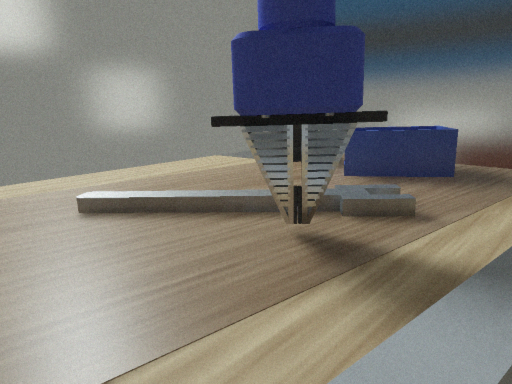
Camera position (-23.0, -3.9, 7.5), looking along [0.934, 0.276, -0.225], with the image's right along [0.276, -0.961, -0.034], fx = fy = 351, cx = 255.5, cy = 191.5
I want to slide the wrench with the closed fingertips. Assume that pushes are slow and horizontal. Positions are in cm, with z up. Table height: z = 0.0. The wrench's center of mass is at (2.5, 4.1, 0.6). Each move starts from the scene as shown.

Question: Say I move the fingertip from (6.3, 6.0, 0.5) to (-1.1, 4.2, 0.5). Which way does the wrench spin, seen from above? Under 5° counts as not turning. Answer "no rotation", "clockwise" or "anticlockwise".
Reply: anticlockwise

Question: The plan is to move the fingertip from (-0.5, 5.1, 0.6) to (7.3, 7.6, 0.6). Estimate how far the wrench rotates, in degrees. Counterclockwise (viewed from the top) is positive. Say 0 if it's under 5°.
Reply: -28

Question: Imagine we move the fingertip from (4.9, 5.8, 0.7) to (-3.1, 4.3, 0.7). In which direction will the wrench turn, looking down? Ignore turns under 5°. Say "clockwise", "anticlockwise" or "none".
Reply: anticlockwise

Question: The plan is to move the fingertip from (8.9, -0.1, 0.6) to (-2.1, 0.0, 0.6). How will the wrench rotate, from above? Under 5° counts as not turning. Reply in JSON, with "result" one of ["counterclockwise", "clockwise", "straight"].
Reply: {"result": "clockwise"}

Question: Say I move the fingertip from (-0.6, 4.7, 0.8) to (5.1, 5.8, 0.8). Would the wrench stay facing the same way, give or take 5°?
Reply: No

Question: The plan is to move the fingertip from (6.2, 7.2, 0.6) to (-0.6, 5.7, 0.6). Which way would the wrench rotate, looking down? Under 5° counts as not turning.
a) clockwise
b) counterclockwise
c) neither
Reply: b

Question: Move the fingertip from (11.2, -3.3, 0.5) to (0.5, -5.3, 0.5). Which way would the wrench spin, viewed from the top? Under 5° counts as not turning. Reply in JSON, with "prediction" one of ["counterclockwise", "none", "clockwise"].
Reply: {"prediction": "clockwise"}

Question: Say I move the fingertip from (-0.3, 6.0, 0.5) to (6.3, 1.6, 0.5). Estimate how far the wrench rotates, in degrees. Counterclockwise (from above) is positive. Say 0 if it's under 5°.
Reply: 0
